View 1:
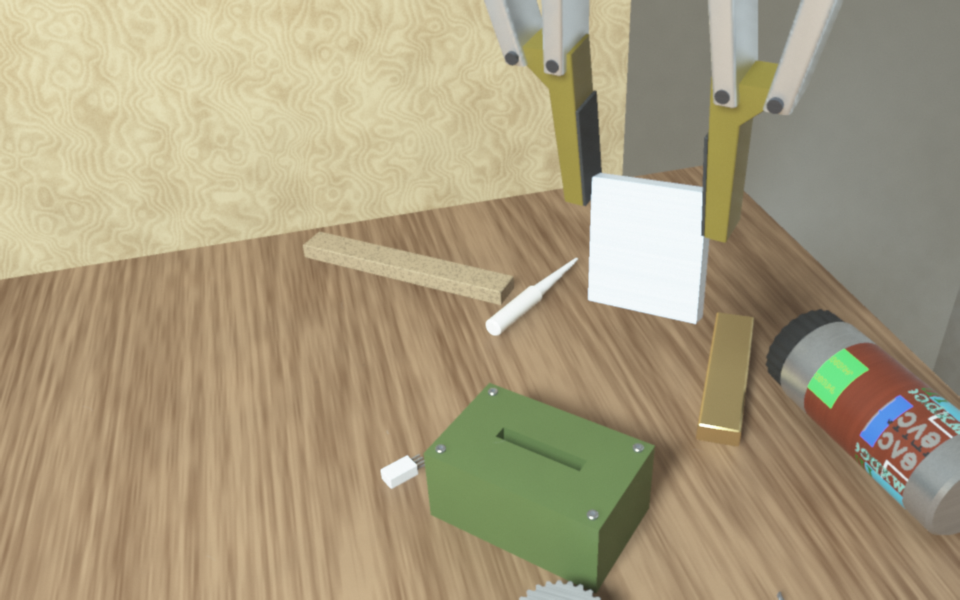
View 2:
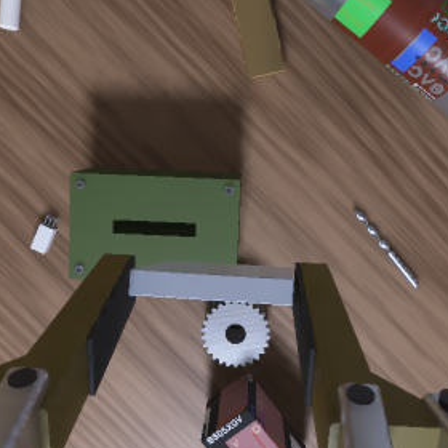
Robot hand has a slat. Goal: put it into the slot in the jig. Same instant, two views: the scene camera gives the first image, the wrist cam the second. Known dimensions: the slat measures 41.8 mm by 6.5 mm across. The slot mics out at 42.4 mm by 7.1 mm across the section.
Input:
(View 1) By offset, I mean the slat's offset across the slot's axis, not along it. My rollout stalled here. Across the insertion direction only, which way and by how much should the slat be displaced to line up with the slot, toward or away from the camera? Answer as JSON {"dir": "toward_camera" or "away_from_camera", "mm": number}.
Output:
{"dir": "away_from_camera", "mm": 15.6}
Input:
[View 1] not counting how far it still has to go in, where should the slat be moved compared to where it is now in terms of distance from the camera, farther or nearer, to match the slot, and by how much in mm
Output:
farther, 15.6 mm
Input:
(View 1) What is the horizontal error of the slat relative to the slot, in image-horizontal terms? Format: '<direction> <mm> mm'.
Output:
right 39.4 mm
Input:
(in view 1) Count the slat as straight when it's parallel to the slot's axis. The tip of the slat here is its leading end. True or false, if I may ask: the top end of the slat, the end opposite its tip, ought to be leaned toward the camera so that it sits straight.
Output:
True
